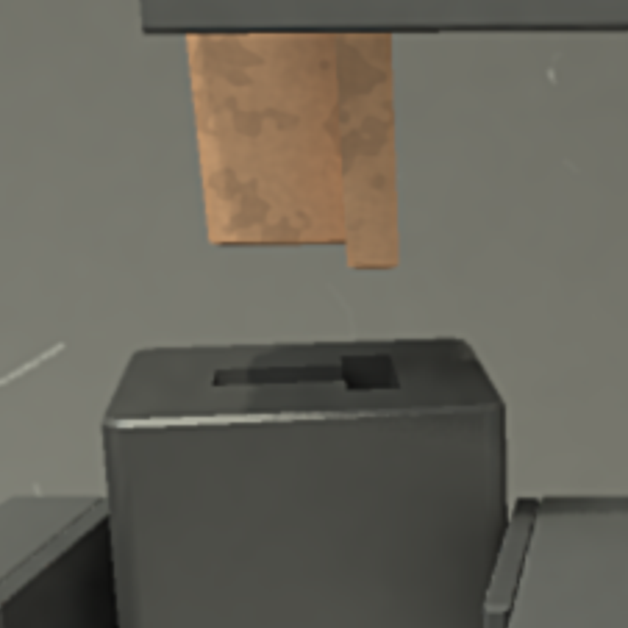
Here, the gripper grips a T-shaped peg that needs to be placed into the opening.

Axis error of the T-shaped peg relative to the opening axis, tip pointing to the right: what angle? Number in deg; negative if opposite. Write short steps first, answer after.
Tip at (306,229)
10 mm back along its center line: (296,92)
If it were straight, that would be at (298,78)
The difference has a component of 2.8 px to the left
At about 15.6 px/mm, that's 2.8 / 15.6 = 0.2 mm
Its rear end leans asin(0.2 / 10) = 1° that way, so its tip points to the right
Final answer: +1

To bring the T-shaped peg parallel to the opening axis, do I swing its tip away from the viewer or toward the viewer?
Toward

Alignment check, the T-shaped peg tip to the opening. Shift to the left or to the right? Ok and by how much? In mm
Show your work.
Tip at (306,229), opening at (305,374)
Gap along the axis ≈ 10.5 mm
Pushed straight in, it lands at (314,381)
Its miss has a component of 8.3 px to the right
Scale that way ≈ 14.48 px/mm
Offset = 8.3 / 14.48 = 0.6 mm
Final answer: 0.6 mm left

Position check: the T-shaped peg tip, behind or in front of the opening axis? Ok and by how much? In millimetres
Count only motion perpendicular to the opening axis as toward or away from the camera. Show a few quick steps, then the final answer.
Tip at (306,229), opening at (305,374)
Gap along the axis ≈ 10.5 mm
Pushed straight in, it lands at (314,381)
Its miss has a component of 7.7 px toward the viewer
Scale that way ≈ 2.81 px/mm
Offset = 7.7 / 2.81 = 2.7 mm
Final answer: 2.7 mm in front

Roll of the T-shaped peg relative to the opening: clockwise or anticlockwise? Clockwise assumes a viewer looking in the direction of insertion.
Clockwise

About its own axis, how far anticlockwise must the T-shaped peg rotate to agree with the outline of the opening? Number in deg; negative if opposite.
+3
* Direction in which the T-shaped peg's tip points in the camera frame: [-0.06, 0.79, 0.61]
